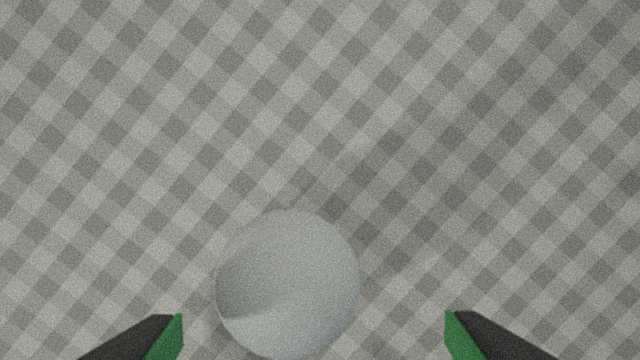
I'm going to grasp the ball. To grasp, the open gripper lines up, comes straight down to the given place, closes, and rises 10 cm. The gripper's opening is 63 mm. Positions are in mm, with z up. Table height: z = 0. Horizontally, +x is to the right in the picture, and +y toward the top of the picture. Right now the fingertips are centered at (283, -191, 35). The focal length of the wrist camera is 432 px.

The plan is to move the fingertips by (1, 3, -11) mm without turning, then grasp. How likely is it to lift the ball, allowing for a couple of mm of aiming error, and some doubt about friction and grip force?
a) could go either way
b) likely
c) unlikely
b

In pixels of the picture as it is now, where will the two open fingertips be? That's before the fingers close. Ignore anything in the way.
(198, 297) and (434, 295)
